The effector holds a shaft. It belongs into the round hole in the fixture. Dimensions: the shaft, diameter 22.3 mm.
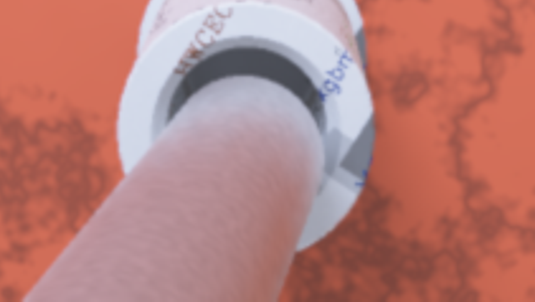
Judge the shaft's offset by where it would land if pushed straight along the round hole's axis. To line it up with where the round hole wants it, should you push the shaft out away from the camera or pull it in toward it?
Pull in
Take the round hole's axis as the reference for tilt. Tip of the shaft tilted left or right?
Right
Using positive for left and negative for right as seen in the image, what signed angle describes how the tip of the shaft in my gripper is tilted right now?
-9°
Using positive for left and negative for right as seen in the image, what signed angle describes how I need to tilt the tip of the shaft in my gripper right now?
9°
